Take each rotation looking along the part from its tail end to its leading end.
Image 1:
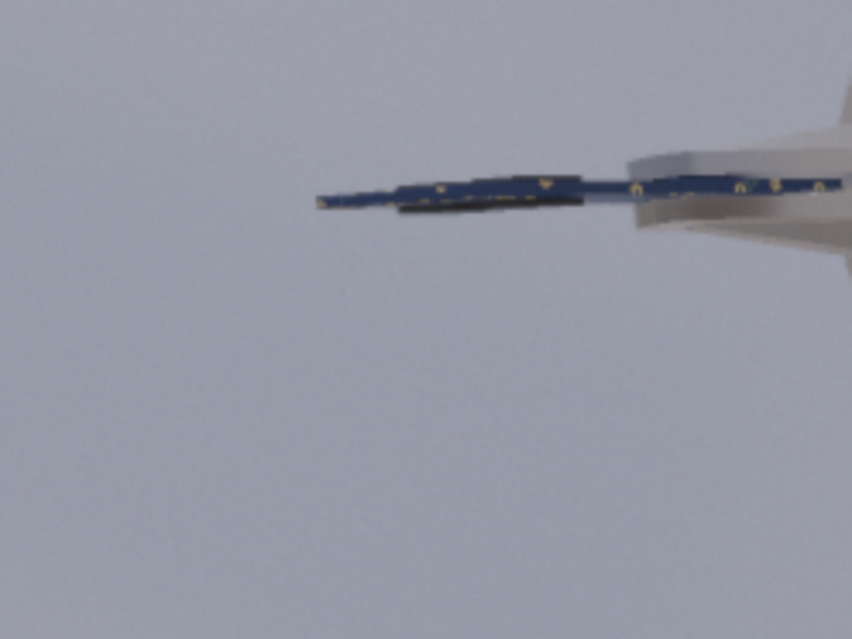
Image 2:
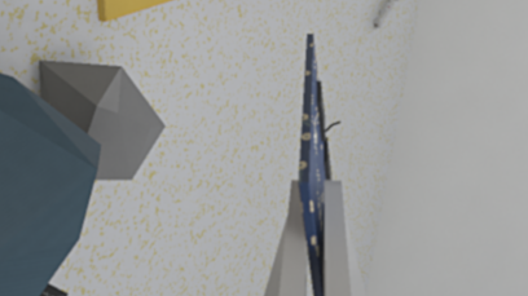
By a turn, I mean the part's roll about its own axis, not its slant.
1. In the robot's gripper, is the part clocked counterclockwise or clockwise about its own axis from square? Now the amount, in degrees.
6.5° counterclockwise

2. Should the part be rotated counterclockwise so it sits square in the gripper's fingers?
No
